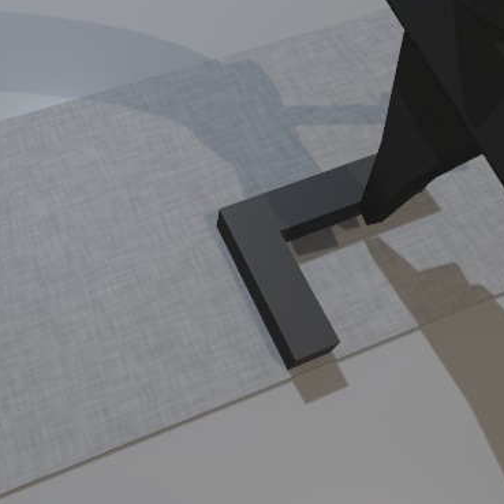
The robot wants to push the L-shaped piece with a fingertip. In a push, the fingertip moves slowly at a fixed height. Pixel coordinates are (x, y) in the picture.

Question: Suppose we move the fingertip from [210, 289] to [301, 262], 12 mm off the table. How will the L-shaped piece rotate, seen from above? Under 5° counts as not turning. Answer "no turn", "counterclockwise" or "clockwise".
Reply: counterclockwise
